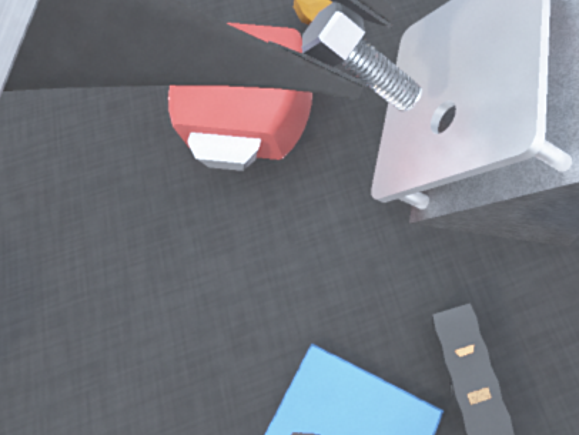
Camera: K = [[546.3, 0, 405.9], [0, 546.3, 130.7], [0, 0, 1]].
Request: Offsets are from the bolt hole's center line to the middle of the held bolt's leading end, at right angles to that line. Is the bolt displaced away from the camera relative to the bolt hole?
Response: Yes

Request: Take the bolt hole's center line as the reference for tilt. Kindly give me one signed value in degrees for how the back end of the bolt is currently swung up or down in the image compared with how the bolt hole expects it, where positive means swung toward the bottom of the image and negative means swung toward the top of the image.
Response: -8.0°

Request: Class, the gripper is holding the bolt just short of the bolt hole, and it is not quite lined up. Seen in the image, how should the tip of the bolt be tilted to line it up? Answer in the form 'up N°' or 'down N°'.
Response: up 8.0°

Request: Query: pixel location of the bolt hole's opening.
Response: (443, 117)

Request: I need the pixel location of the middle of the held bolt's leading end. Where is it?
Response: (410, 98)

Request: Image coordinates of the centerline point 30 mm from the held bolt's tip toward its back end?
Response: (334, 36)

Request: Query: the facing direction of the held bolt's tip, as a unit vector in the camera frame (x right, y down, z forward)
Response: [0.69, 0.53, 0.49]

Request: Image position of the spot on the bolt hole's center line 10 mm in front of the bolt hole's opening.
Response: (418, 102)

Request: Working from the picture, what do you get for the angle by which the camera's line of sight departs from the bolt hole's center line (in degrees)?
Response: 56.6°

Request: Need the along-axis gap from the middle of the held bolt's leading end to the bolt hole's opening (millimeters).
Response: 11.6 mm

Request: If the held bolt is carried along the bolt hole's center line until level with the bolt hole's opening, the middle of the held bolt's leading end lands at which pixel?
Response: (438, 115)

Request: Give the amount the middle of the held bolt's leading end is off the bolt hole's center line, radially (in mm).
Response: 2.5 mm
